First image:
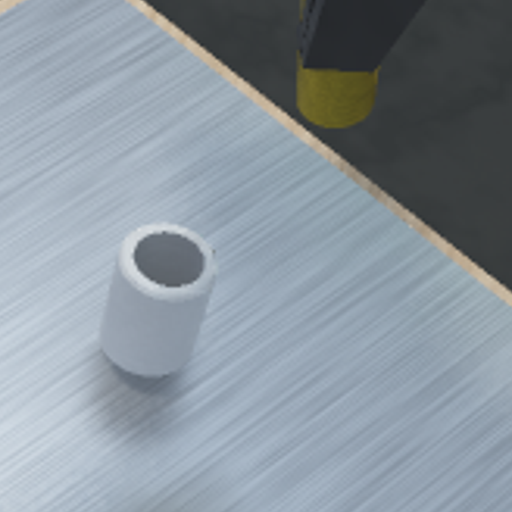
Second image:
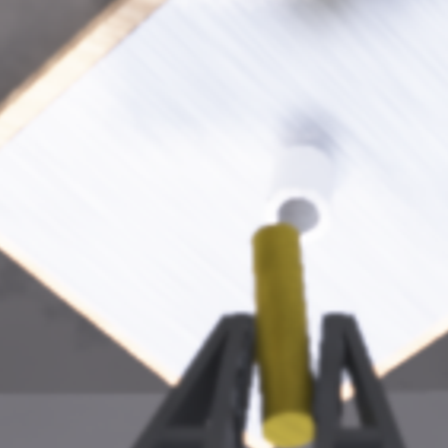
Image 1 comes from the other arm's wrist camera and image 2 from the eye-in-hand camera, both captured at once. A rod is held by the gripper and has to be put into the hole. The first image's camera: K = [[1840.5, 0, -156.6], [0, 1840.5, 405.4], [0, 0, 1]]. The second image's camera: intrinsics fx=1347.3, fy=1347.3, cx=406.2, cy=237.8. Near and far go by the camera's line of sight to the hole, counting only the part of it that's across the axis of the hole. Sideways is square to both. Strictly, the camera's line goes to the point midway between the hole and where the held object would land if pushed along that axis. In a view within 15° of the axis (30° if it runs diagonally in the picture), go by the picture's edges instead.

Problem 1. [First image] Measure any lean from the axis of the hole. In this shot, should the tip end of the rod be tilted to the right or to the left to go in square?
It should be tilted to the left.

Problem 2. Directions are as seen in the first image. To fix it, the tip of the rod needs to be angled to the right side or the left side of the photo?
It needs to be angled to the left side.

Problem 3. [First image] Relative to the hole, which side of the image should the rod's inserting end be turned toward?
Left

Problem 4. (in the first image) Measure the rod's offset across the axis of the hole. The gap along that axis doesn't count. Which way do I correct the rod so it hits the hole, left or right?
left

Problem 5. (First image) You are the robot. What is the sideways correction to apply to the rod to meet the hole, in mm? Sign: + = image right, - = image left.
-10.1 mm

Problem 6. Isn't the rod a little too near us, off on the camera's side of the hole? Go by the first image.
No

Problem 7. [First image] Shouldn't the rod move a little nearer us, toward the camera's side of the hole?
Yes

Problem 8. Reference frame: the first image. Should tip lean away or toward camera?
toward
